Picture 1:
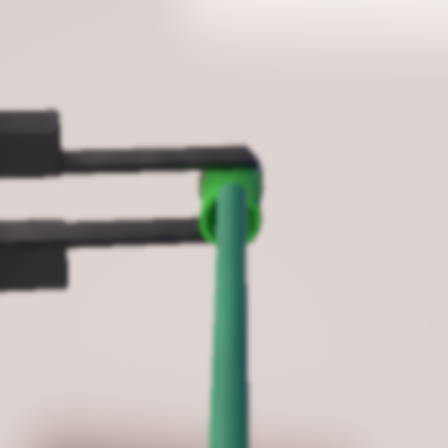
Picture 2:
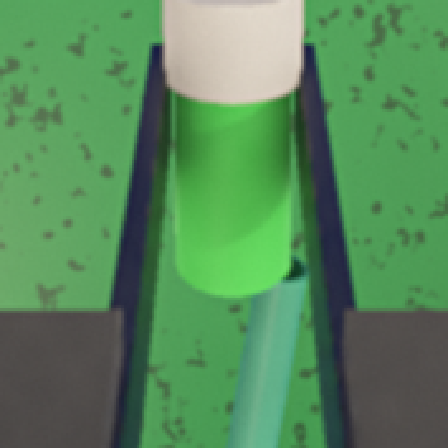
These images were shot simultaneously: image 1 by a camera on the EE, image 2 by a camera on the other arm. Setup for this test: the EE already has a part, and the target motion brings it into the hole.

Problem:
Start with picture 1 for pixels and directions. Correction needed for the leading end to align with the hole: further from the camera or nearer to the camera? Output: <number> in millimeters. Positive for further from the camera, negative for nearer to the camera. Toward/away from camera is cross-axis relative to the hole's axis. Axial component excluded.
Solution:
8.0
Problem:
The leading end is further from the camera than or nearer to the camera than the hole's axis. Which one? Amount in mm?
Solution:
Nearer, 8.0 mm
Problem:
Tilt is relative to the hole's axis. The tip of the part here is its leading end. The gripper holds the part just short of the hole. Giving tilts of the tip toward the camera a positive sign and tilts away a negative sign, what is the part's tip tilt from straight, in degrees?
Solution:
+9°
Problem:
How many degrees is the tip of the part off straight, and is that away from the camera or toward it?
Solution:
9°, toward the camera
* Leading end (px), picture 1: (232, 195)
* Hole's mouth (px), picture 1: (230, 221)
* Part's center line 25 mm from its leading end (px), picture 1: (231, 239)
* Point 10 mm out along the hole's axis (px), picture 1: (230, 233)
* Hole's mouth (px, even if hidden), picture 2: (232, 261)
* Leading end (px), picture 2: (282, 266)
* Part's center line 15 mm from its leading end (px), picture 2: (268, 352)
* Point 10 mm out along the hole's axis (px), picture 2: (232, 319)
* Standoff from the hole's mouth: 1.0 mm
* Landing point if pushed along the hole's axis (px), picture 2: (282, 260)
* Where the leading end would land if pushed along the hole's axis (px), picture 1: (232, 194)
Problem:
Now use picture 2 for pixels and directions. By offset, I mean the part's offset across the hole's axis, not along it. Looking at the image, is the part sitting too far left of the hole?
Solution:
No
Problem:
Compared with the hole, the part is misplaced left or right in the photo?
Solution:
Right
